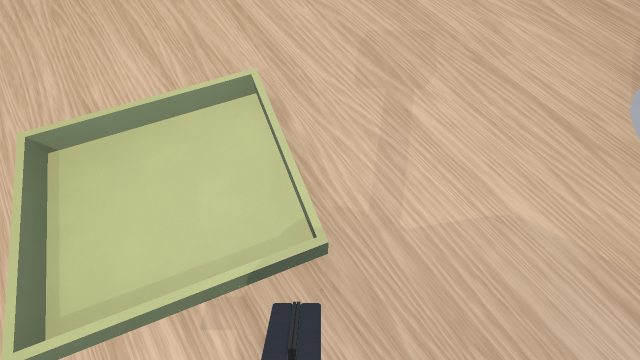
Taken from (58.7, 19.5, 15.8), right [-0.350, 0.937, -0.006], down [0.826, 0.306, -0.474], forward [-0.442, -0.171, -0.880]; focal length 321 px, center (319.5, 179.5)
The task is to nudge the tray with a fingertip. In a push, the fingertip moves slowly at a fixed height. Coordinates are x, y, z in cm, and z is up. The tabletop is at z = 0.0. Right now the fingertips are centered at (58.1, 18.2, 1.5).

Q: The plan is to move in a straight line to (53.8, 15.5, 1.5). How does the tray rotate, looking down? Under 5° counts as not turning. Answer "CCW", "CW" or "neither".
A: CCW
